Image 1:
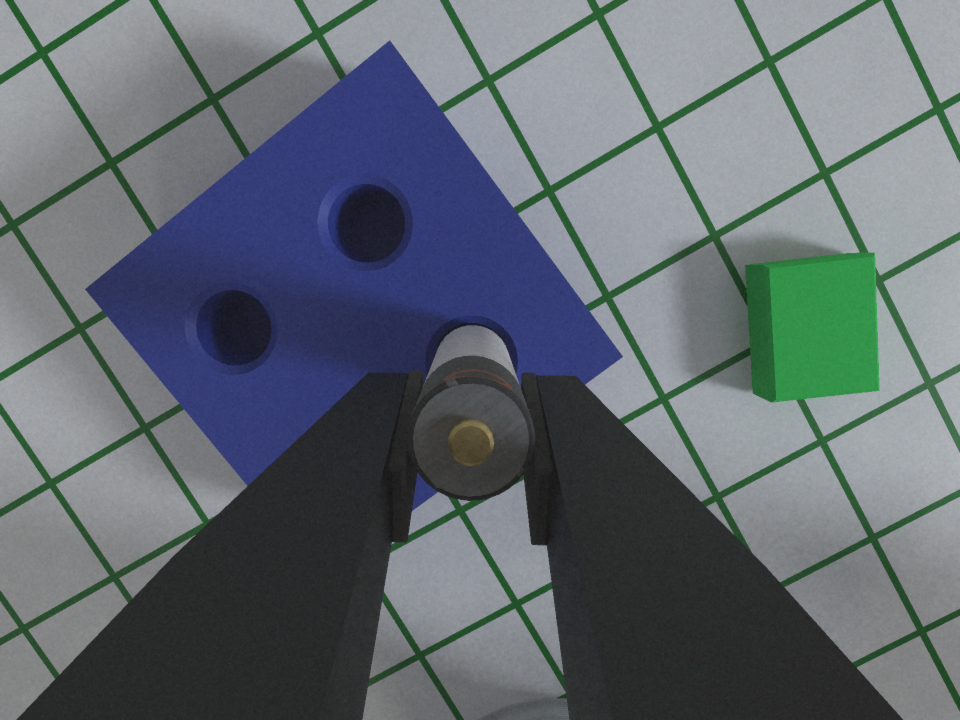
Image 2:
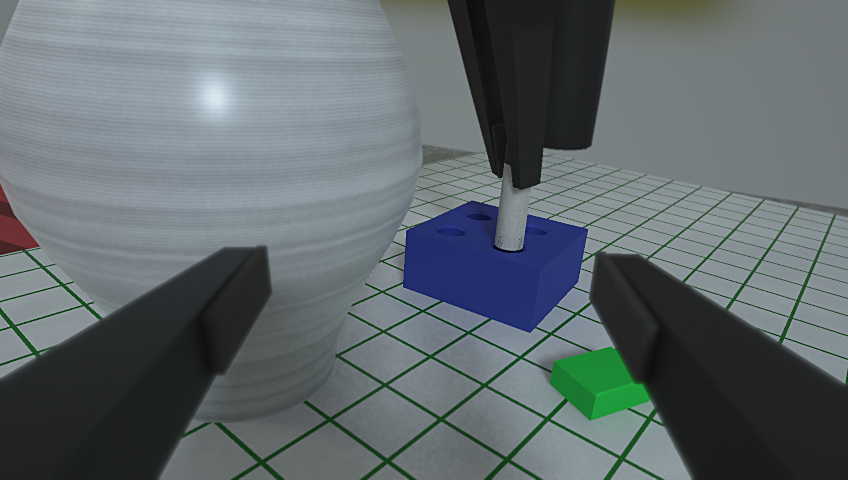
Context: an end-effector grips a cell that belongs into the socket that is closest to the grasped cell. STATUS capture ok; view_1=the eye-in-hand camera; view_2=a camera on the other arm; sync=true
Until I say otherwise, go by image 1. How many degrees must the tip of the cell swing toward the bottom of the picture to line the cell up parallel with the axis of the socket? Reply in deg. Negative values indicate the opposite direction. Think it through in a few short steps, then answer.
Tip at (472, 361)
30 mm back along its center line: (471, 405)
If it were straight, that would be at (471, 404)
The difference has a component of 1.0 px toward the bottom of the picture
At about 9.71 px/mm, that's 1.0 / 9.71 = 0.1 mm
Its back end leans asin(0.1 / 30) = 0° that way
Answer: 0
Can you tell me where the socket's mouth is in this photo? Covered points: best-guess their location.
(471, 361)
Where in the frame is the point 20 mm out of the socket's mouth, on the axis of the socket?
(470, 386)
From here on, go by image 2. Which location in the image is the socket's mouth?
(508, 246)
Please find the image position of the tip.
(508, 245)
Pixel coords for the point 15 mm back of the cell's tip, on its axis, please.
(513, 207)
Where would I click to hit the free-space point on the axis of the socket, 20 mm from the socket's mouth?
(515, 194)
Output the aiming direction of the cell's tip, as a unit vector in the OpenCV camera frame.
[-0.06, 0.93, 0.37]
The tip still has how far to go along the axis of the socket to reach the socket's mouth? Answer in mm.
0.2 mm
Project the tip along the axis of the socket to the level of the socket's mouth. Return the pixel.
(508, 246)
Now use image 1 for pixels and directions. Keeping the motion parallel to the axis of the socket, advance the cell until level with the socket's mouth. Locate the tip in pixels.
(472, 361)
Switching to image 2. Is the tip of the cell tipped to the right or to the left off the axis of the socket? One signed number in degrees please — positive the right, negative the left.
0
